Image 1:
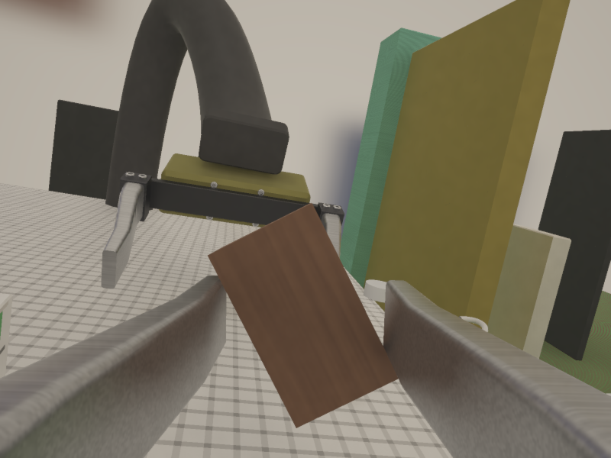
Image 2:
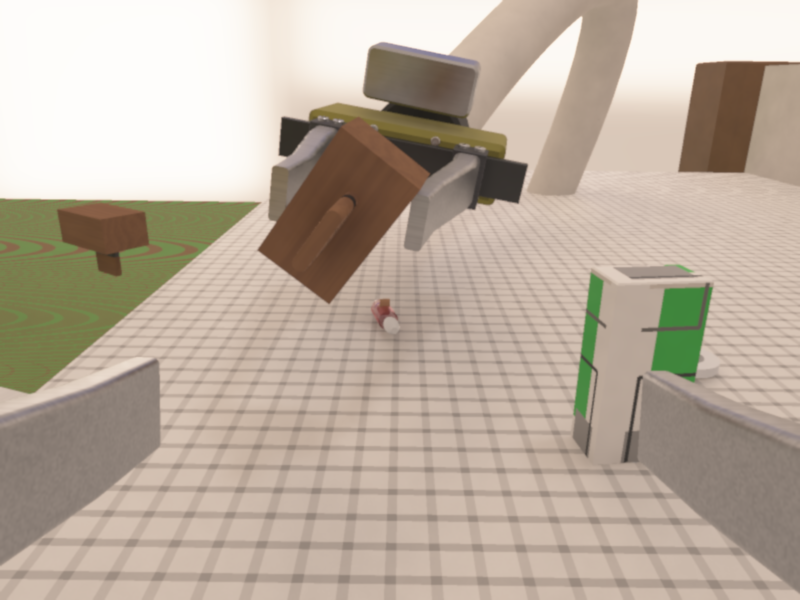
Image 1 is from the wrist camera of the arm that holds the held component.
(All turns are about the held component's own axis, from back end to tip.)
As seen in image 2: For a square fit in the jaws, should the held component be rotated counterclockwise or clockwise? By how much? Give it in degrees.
counterclockwise, 28°
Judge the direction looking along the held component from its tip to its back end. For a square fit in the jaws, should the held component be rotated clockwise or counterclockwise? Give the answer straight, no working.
counterclockwise
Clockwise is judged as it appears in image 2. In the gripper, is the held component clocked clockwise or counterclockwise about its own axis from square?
clockwise
